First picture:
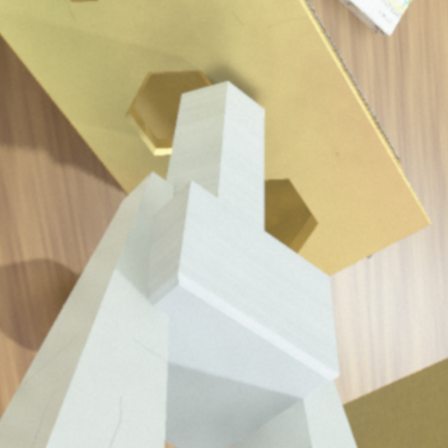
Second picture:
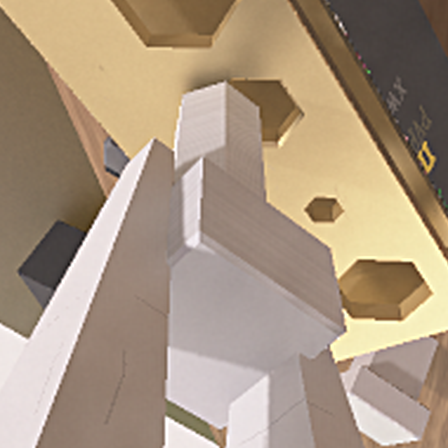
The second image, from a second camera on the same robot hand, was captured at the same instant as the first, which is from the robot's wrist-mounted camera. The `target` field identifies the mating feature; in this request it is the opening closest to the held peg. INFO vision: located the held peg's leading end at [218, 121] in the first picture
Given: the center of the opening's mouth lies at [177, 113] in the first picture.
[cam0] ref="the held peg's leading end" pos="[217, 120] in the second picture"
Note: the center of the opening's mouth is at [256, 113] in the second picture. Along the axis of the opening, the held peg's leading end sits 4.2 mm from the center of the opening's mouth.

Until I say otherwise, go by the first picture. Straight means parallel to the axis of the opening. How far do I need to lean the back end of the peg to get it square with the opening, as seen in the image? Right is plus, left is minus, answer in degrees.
5°
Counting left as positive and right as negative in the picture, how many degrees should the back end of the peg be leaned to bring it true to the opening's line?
-5°
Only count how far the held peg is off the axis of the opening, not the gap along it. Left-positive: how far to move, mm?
10.0 mm
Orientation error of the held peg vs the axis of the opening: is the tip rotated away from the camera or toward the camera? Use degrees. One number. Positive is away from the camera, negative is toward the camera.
-7
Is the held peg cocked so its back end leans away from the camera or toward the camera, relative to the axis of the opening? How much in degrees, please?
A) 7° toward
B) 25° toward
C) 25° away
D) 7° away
D
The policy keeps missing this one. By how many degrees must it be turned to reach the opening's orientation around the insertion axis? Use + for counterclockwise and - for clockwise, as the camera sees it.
-18°
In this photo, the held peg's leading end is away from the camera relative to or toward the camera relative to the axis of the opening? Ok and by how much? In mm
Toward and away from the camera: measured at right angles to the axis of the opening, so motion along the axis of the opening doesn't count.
away, 0.4 mm
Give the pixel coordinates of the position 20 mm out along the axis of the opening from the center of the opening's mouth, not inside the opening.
[175, 151]
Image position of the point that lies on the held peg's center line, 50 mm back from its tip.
[204, 269]
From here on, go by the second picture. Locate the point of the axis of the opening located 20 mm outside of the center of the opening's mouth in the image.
[252, 162]
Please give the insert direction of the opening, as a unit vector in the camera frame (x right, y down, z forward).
[0.08, -0.57, 0.82]
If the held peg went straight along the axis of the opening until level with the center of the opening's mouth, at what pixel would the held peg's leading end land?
[218, 110]
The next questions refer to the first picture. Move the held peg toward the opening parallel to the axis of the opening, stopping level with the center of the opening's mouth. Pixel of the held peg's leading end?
[218, 114]
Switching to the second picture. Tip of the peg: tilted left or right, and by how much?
Left by 4°
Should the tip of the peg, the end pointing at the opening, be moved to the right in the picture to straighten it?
Yes
